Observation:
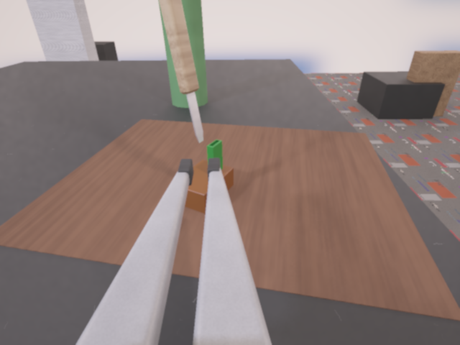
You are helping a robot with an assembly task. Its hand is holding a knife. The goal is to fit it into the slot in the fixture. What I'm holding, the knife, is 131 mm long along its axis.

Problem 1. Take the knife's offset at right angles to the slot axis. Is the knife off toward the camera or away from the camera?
toward the camera
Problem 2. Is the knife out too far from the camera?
No
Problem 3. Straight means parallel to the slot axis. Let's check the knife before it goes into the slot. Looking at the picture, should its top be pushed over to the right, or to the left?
Right
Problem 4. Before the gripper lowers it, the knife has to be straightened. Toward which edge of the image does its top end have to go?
Right
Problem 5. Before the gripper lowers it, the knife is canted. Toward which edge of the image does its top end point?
Left
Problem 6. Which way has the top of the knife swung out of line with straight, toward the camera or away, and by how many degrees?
Away from the camera, 7°
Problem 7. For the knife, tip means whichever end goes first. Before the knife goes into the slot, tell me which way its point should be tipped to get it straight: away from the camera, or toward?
Away
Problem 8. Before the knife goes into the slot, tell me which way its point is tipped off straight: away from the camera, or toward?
Toward
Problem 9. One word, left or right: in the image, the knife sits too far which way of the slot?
left
